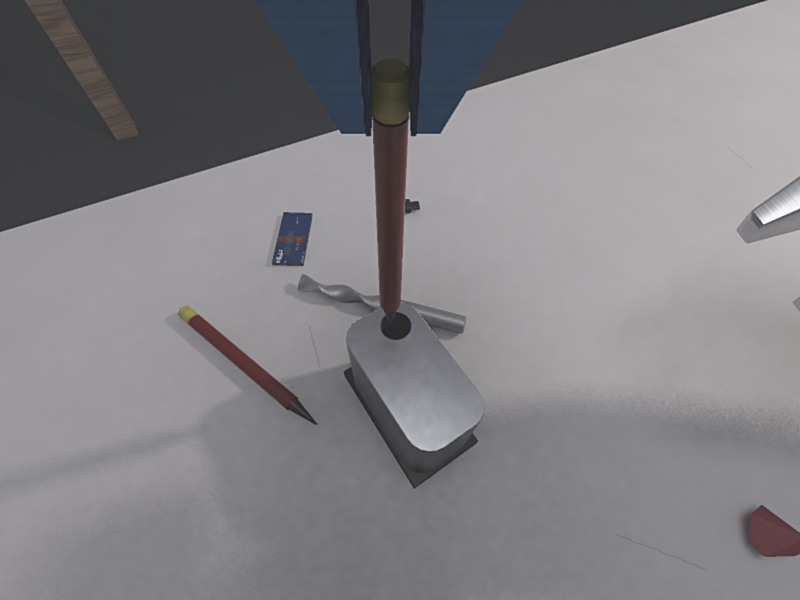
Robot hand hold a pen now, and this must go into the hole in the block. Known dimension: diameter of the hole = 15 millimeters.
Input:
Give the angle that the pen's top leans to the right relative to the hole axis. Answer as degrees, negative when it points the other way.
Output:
0
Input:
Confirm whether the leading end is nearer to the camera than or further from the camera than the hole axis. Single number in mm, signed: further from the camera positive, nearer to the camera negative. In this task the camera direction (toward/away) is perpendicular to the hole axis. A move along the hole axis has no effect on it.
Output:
-2.9
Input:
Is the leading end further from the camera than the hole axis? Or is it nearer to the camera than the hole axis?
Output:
nearer
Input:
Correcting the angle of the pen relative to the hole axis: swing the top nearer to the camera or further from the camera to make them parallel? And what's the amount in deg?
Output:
0 degrees
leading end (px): [390, 324]
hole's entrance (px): [395, 325]
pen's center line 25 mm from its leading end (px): [390, 294]
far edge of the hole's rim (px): [395, 312]
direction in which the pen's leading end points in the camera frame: [-0.02, 0.52, 0.85]
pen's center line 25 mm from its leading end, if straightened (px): [390, 294]
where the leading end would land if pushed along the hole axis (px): [390, 331]
